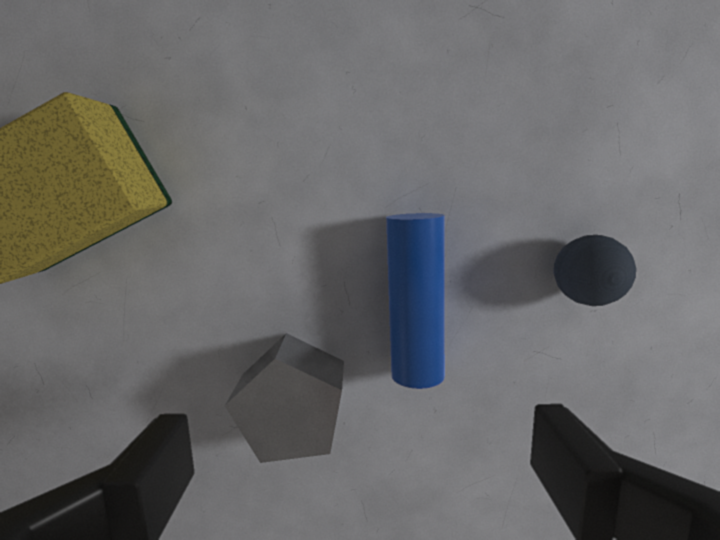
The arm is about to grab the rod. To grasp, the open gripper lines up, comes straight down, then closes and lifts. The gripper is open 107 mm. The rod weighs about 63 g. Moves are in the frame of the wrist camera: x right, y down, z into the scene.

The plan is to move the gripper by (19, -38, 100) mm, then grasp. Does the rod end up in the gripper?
Yes

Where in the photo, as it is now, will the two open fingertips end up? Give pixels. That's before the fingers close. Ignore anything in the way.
(298, 299) and (489, 294)

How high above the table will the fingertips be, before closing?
15 mm
